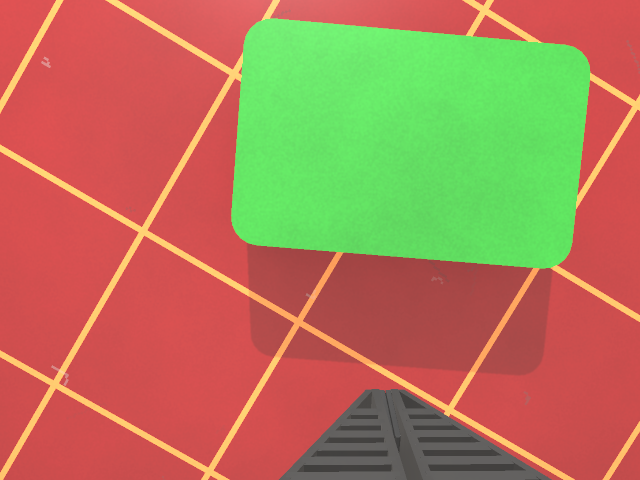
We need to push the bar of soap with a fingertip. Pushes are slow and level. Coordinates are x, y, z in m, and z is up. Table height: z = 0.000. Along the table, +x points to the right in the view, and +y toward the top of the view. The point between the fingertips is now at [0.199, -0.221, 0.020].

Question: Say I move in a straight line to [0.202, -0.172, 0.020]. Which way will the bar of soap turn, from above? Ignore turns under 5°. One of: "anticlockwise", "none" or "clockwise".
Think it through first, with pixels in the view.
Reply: The push goes from [383, 405] to [398, 212].
In the view, it goes mostly up.
The center of mass is at [400, 152]. Projected to the push's height, it's at [406, 148].
The push's line passes through the center of mass.
Pushing up, through the center of mass, slides it with almost no turn.
Answer: none

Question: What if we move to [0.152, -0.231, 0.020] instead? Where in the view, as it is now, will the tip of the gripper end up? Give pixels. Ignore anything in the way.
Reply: [201, 445]
